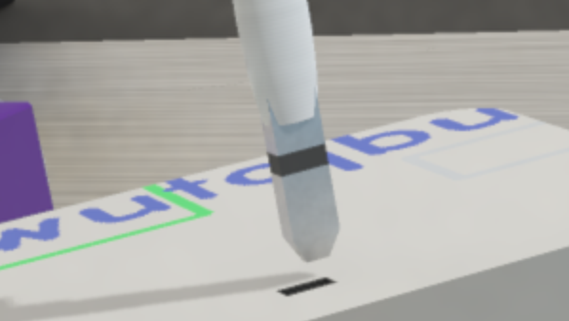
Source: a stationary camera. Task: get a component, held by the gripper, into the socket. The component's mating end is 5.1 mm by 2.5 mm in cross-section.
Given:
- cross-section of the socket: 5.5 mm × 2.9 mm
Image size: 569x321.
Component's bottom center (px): (316, 258)
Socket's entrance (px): (306, 286)
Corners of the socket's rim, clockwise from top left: (275, 290), (325, 276), (337, 282), (286, 296)
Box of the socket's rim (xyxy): [275, 276, 337, 296]
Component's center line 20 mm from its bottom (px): (280, 62)
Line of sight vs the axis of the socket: 74°
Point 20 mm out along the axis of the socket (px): (270, 89)
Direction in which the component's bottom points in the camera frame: [0.12, 0.92, 0.36]
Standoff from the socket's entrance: 1.9 mm
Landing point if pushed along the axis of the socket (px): (319, 276)
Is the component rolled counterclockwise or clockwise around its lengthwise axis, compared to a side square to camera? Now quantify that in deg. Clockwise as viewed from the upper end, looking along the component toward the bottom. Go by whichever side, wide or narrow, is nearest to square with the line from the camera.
Counterclockwise, 23°
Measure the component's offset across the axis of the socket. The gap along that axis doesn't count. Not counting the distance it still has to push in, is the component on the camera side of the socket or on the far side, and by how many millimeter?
On the far side, 2.9 mm.
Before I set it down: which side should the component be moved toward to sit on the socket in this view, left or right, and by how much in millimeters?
Left, 1.4 millimeters
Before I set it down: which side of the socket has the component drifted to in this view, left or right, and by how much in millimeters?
Right, 1.4 millimeters
